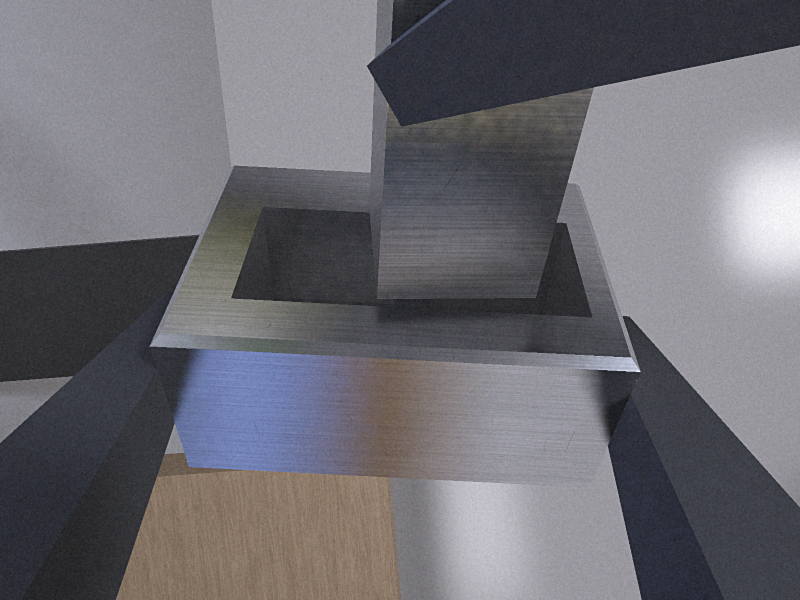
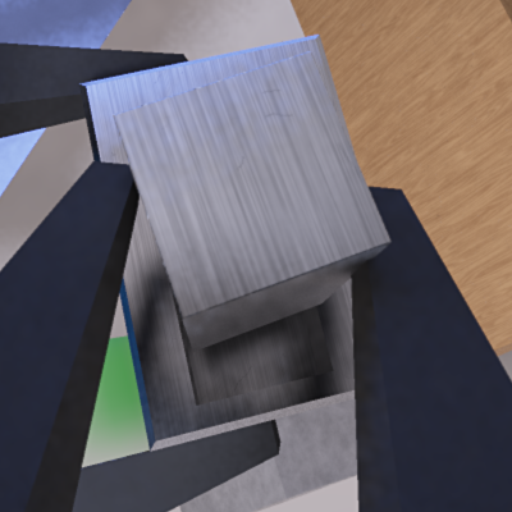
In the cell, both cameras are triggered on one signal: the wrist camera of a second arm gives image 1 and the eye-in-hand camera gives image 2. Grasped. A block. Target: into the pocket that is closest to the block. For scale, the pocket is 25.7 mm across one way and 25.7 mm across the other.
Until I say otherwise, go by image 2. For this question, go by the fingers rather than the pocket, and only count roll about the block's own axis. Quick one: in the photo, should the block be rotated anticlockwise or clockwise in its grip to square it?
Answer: It should be rotated clockwise in its grip.

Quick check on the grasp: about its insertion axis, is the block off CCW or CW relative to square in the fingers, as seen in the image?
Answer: CCW

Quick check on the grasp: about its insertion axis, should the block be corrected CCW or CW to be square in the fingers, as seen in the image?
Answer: CW

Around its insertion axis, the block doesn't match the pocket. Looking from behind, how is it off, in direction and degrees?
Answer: Counter-clockwise by 7°

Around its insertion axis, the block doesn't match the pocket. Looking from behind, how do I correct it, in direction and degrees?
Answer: Clockwise by 7°

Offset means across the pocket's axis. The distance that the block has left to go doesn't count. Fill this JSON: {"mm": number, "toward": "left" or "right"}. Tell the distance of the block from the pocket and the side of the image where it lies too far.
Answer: {"mm": 3, "toward": "left"}

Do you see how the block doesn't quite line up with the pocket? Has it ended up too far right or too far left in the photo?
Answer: It's ended up too far left.

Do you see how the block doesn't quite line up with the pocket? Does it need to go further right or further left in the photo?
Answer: It needs to go further right.

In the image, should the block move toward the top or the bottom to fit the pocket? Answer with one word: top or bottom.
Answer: bottom
